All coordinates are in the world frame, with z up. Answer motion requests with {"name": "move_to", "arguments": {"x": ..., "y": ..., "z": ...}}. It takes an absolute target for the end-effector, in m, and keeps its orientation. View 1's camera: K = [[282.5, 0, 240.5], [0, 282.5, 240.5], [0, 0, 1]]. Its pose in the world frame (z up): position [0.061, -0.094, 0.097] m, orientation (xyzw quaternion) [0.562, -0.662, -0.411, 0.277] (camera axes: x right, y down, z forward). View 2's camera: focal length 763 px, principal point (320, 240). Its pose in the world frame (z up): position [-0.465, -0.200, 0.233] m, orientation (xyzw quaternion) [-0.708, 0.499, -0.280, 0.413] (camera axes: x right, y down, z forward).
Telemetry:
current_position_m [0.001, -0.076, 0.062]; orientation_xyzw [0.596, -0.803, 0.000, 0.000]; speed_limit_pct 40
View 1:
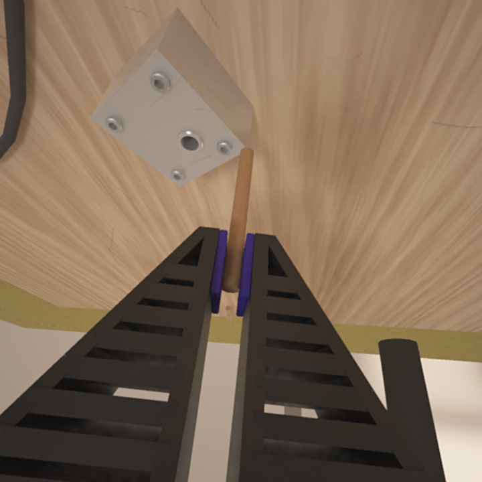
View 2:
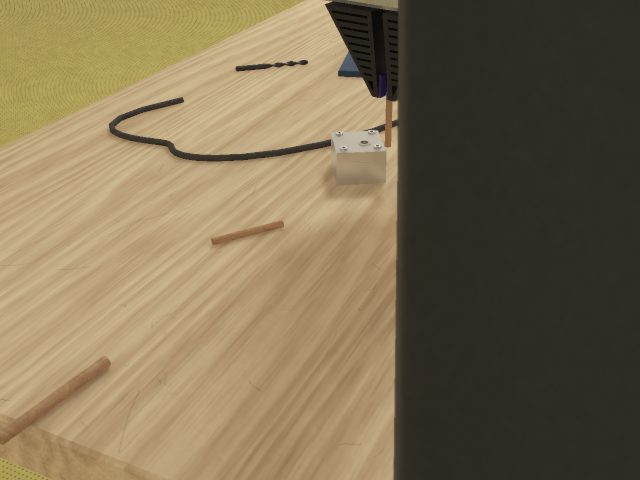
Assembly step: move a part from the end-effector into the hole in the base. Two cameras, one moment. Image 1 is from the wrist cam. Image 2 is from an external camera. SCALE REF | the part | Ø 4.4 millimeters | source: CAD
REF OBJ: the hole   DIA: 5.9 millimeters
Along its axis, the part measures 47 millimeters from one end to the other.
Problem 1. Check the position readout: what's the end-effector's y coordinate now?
-0.076 m

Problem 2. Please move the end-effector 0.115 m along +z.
{"name": "move_to", "arguments": {"x": 0.001, "y": -0.076, "z": 0.177}}
